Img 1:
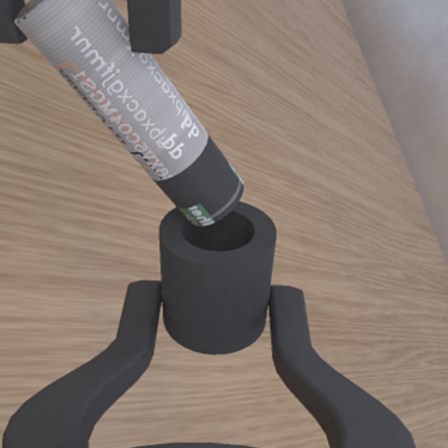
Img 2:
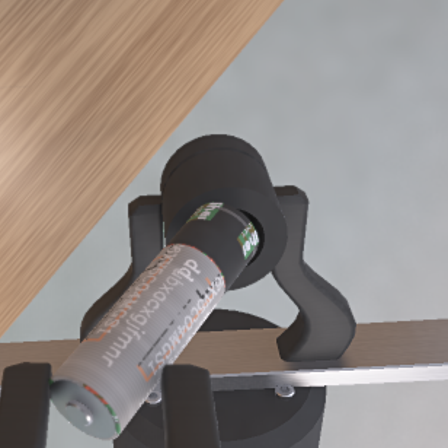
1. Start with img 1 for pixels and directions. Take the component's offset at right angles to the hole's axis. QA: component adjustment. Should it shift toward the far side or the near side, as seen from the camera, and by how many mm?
Near side, 4.7 mm
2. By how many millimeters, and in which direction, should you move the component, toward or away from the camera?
4.7 mm toward the camera
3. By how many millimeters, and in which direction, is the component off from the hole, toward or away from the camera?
4.7 mm away from the camera
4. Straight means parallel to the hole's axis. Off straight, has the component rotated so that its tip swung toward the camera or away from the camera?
Away from the camera
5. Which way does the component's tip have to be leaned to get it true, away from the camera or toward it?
Toward
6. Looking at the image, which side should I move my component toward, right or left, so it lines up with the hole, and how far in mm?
Right, 0.6 mm
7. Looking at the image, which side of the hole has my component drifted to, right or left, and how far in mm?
Left, 0.6 mm
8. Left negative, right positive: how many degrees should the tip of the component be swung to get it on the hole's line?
-33°
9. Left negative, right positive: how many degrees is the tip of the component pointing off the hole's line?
33°
